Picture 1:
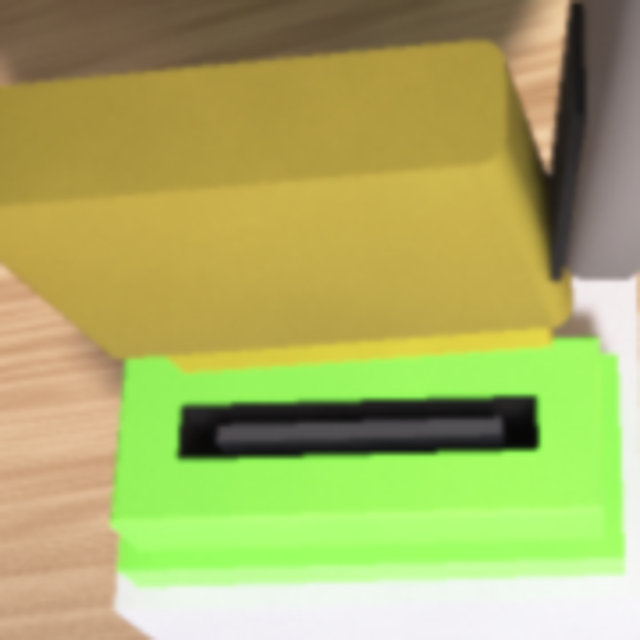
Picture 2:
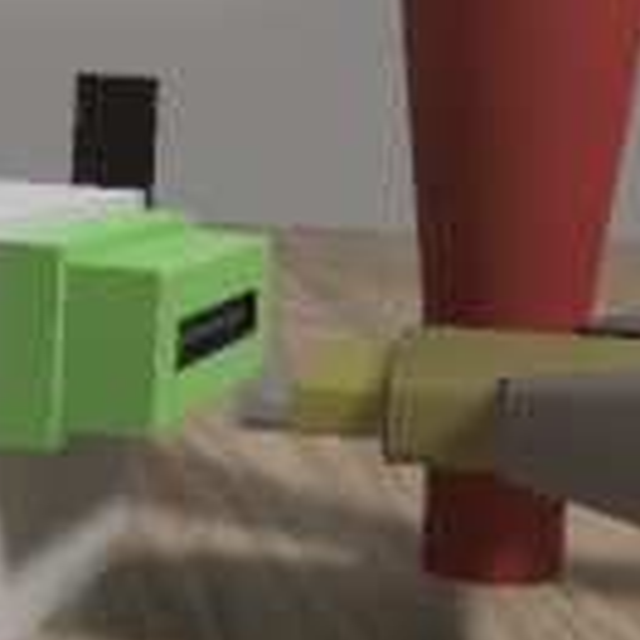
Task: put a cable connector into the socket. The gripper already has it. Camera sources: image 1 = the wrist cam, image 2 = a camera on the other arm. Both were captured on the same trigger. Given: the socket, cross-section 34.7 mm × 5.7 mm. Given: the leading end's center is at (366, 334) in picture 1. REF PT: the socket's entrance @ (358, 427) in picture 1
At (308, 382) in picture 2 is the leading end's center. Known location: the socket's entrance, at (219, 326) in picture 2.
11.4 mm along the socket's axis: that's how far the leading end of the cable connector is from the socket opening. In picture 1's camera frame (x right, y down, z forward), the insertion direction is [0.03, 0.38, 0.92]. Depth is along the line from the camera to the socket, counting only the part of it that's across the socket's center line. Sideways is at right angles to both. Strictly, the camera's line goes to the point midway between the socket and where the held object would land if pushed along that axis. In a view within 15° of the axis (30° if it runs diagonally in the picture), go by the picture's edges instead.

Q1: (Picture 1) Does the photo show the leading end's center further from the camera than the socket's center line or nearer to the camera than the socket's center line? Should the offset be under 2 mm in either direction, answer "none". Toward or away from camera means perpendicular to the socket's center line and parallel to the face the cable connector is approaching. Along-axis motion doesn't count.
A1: further

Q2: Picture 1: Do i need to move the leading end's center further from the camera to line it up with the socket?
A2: no

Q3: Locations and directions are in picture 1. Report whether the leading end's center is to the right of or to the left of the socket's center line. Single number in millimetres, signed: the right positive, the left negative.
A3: 4.1

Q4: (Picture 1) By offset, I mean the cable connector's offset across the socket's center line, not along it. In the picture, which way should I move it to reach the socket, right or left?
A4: left

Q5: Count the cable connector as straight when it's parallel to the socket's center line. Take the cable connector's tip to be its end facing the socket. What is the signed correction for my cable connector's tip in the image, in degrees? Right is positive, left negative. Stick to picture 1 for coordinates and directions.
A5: -6.4°

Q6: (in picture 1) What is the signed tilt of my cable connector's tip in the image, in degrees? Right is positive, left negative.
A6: 6.4°

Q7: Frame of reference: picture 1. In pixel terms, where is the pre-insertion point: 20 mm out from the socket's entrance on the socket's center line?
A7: (324, 355)

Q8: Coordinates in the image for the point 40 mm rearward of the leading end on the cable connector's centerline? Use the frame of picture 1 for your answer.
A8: (217, 133)

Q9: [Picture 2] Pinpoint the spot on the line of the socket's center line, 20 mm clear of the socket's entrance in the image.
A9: (388, 341)

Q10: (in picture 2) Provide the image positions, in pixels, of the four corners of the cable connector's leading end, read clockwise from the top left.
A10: (323, 338), (321, 380), (290, 434), (292, 385)

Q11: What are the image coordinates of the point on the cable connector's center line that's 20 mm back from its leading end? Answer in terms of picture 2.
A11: (483, 394)

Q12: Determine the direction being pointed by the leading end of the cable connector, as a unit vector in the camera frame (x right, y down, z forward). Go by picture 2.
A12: [-0.99, -0.05, 0.09]

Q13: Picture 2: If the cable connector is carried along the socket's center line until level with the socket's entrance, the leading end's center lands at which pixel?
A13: (212, 373)

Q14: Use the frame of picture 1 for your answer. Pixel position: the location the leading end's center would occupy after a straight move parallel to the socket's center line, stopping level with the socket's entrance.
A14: (382, 375)
